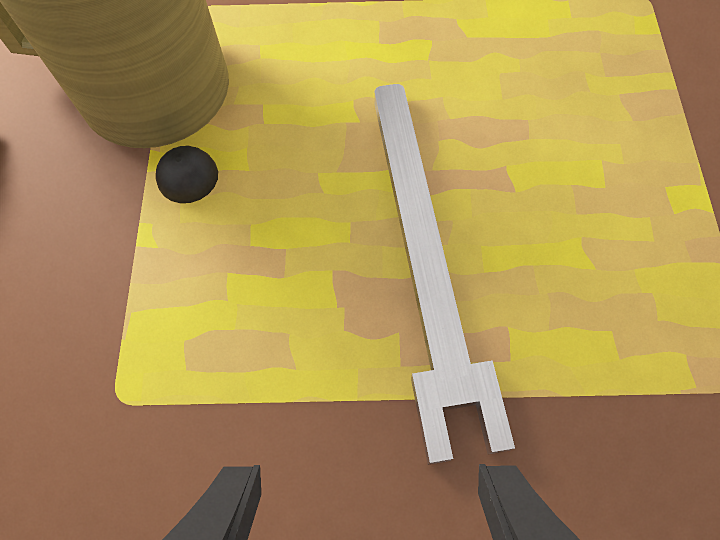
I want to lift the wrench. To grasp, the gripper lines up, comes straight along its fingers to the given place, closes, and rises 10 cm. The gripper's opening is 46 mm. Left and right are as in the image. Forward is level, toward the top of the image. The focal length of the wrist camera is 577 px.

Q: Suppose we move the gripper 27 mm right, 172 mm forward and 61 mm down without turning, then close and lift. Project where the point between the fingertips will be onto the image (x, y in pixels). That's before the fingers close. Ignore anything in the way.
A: (430, 58)

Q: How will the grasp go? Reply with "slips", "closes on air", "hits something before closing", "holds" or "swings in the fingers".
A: closes on air

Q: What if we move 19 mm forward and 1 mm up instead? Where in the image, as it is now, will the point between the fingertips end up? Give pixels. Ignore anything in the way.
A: (368, 390)

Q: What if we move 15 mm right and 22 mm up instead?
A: (451, 471)
